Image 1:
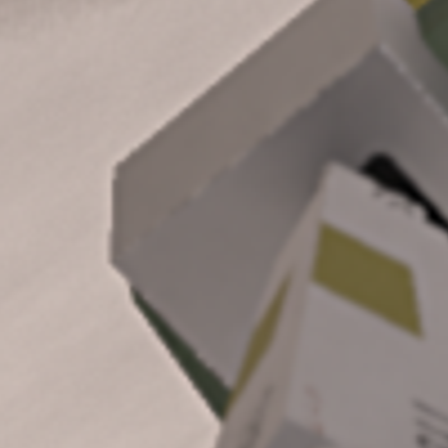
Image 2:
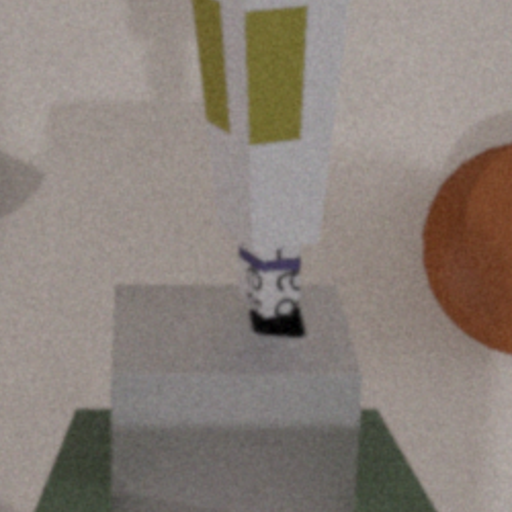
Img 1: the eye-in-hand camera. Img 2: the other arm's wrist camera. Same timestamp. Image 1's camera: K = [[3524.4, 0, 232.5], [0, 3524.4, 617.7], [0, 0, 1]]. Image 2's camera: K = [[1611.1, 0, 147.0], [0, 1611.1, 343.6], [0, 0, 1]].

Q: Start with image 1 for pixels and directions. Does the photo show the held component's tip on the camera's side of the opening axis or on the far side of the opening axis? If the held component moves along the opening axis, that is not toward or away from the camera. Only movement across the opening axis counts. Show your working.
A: Image 1: tip at (361, 202), opening at (392, 215)
Image 2: tip at (267, 308), opening at (276, 321)
Let g be the gap along the axis, d the offset away from image 1's camera, and s the offset to the right in image 1
s ≈ -1.8 mm
In image 1 it looks -1.1 mm out along the axis: 0.39 g + 0.92 d + 0.01 s = -1.1
In image 2 it looks 1.2 mm out along the axis: 0.92 g - 0.35 d - 0.19 s = 1.2
Solving: g = 0.4 mm, d = -1.4 mm
So: camera's side

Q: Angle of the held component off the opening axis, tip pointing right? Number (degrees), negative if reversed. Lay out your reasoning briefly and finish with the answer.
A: Tip at (361, 202)
30 mm back along its center line: (363, 409)
If it were straight, that would be at (386, 414)
The difference has a component of 22.5 px left
At about 18.46 px/mm, that's 22.5 / 18.46 = 1.2 mm
Its back end leans asin(1.2 / 30) = 2° that way, so its tip points right
So: +2

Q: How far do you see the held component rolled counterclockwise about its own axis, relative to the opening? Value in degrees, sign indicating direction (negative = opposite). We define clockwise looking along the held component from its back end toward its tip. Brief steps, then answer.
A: Across its tip, its midline runs from (326, 183) to (397, 220)
Matched to the opening, that would run from (335, 172) to (388, 231)
So it's rolled about 20° counterclockwise
So: +20
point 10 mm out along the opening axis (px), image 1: (401, 280)
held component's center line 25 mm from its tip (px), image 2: (268, 45)
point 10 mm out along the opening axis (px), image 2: (280, 220)
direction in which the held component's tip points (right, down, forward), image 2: [0.03, 0.93, 0.37]
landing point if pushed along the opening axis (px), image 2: (267, 312)
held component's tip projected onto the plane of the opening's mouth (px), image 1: (361, 199)
